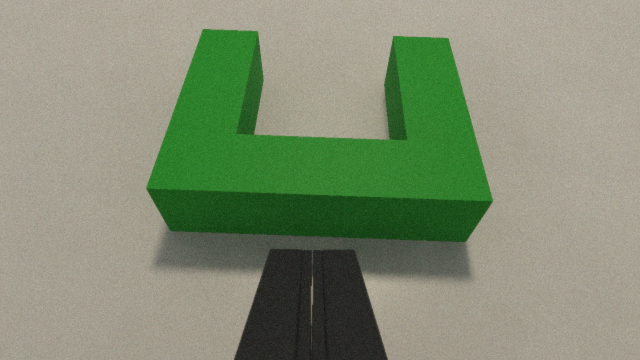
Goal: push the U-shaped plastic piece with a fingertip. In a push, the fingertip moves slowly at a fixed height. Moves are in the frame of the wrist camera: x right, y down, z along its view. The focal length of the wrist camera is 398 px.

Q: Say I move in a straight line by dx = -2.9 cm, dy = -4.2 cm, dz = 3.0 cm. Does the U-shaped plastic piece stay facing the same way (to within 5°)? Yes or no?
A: No
